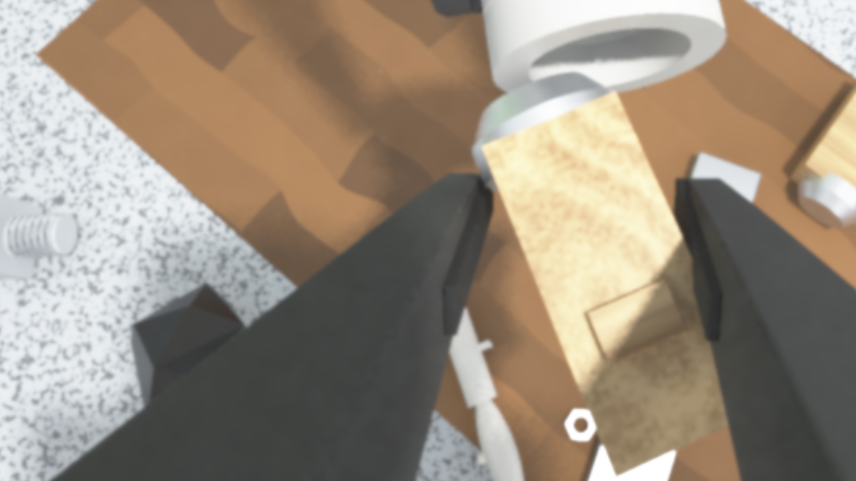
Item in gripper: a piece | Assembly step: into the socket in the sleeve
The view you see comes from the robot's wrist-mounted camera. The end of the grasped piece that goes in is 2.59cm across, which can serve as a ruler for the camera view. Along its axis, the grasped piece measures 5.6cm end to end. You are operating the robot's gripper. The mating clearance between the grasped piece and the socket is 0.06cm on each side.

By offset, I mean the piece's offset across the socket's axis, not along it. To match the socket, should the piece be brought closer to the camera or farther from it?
Closer
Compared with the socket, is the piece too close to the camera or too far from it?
Too far
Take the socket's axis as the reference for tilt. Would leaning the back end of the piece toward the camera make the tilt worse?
No
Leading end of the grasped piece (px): [533, 98]
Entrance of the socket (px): [609, 61]
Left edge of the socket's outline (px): [528, 75]
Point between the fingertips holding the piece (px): [583, 193]
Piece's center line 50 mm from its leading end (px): [657, 387]
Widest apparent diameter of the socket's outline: 166 px
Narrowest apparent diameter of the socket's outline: 53 px
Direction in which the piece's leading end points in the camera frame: [-0.39, -0.89, 0.25]
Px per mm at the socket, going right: 6.1
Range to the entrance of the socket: 13.3 cm
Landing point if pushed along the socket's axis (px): [531, 85]
